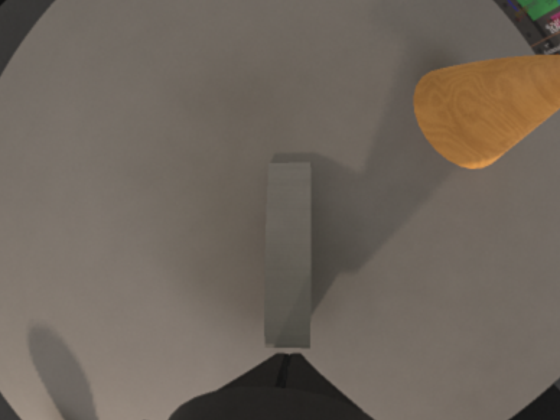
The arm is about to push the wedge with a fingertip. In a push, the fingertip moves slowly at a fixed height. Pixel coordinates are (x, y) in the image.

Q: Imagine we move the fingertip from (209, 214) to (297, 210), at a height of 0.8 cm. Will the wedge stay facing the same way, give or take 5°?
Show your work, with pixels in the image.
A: In the image, it goes mostly right.
The center of mass is at (289, 270).
The push's line passes above the center of mass.
Pushing right, above the center of mass, turns it clockwise.
Answer: No
